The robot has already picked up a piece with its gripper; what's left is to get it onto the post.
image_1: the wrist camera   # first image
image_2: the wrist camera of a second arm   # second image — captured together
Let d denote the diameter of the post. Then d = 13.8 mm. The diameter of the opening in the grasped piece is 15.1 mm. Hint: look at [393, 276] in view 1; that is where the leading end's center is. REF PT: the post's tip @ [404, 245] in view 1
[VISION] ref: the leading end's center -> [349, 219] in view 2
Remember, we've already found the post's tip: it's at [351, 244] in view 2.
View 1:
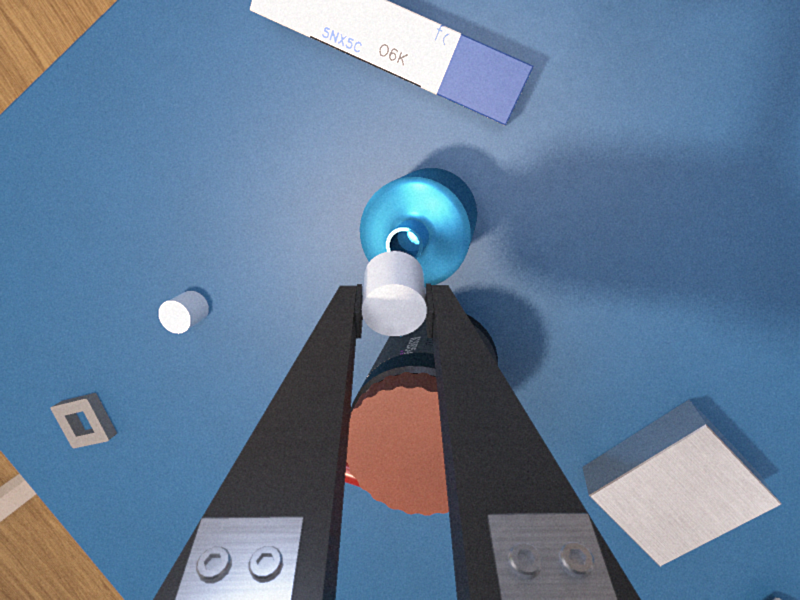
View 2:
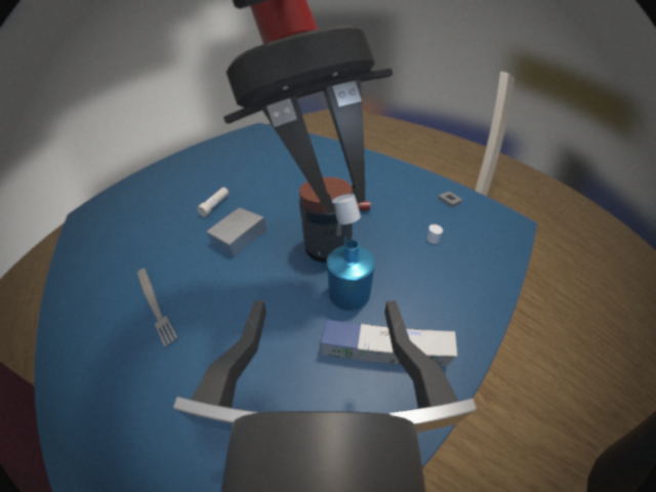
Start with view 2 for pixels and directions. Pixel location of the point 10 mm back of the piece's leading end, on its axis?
[346, 208]

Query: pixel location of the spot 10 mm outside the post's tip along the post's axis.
[352, 235]

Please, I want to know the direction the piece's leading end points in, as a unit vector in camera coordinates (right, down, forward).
[0.29, 0.85, 0.44]

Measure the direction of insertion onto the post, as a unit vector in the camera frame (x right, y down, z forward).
[0.04, 0.74, 0.67]

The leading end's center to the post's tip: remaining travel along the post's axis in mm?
24 mm

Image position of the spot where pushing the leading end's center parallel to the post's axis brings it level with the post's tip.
[348, 241]

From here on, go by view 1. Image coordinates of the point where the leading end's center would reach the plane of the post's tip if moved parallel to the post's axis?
[407, 258]

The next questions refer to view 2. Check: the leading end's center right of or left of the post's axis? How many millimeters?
3 mm left

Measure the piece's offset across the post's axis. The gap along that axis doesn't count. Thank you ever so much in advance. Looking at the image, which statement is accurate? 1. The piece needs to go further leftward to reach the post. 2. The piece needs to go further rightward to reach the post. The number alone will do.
2

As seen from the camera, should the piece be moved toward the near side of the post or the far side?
near

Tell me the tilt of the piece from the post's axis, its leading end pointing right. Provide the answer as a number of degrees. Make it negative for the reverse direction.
+16

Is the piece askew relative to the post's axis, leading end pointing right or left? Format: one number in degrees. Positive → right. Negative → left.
+16

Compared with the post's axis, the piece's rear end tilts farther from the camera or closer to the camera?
farther

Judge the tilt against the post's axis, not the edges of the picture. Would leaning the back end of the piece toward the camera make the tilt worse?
No

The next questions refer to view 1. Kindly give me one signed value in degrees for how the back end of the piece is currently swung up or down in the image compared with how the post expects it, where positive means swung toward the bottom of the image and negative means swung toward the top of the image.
+17°

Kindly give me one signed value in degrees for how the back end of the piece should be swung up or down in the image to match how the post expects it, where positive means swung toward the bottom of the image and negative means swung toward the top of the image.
-17°
